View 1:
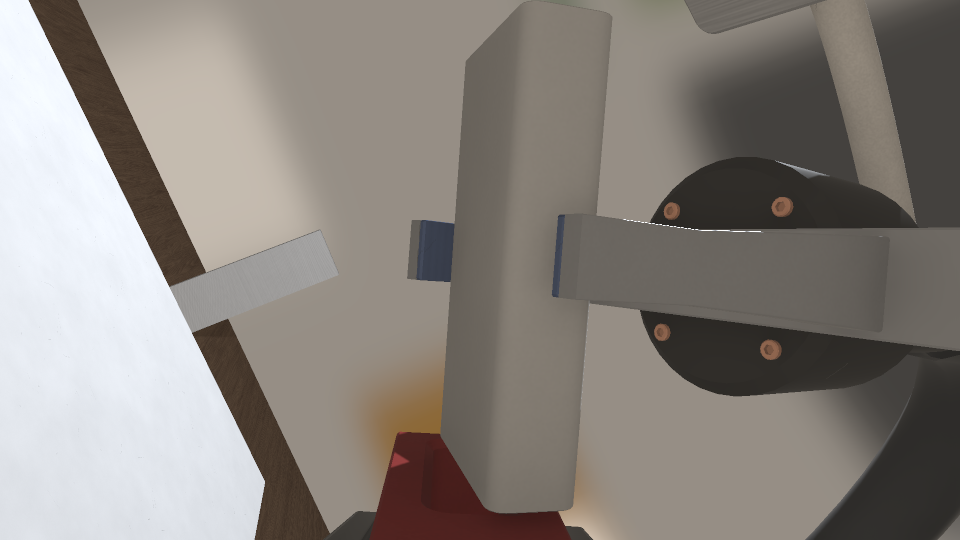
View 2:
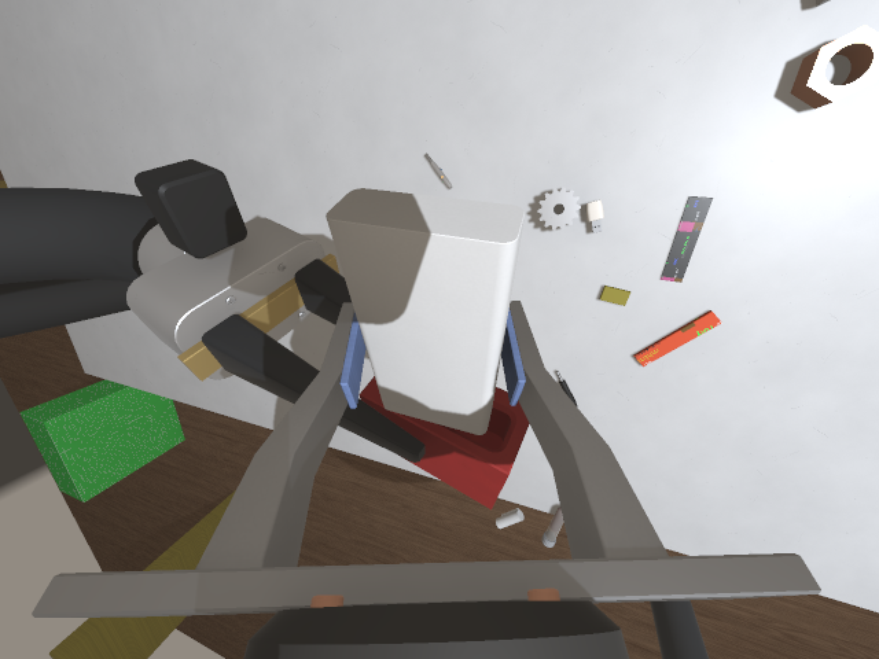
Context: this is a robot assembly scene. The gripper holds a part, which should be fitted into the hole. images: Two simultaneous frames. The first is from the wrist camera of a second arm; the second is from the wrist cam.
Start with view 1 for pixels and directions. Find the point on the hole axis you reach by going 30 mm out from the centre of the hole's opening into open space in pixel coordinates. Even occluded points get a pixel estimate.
[482, 337]
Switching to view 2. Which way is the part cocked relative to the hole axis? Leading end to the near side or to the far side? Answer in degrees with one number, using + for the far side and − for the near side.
-1
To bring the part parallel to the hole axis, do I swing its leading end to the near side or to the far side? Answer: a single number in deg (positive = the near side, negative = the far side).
-1
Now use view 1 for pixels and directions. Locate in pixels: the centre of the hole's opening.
[472, 470]
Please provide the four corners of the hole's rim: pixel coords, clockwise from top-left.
[433, 439], [502, 443], [526, 512], [430, 508]
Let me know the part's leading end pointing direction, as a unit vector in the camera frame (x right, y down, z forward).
[-0.07, 1.00, 0.06]
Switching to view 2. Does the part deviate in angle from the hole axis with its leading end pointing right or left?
Right
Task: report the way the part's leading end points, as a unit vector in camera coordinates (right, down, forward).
[0.03, 0.68, 0.73]
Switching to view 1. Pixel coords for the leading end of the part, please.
[498, 465]
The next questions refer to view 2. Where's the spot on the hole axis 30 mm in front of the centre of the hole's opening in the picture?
[461, 369]
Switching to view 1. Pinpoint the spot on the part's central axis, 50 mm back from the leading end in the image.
[515, 232]
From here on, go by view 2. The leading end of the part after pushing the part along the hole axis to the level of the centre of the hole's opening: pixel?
[437, 408]
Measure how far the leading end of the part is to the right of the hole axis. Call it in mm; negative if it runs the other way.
-8.9
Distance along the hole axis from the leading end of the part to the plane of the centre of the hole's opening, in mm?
3.7 mm
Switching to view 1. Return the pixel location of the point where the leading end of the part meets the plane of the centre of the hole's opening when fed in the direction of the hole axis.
[496, 483]
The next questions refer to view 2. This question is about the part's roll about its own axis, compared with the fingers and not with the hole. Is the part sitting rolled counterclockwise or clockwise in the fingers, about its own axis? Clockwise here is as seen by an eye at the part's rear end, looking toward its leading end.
Clockwise
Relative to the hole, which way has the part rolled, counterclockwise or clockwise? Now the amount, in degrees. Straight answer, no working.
Counterclockwise, 12 degrees
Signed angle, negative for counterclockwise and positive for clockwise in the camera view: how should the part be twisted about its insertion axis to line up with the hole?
12°
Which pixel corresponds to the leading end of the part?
[437, 404]
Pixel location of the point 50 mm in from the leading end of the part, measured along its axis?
[432, 325]
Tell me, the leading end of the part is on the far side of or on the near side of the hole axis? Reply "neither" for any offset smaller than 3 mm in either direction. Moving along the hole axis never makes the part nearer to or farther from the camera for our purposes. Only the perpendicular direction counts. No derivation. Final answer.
neither
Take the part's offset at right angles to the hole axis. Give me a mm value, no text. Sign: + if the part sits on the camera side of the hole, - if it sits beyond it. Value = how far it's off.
1.2
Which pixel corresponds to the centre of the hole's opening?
[457, 407]
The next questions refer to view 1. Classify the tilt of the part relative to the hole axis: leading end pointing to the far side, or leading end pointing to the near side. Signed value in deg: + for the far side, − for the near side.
3
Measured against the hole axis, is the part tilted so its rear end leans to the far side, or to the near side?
Near side
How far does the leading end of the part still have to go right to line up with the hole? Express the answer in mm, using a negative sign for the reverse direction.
-5.5
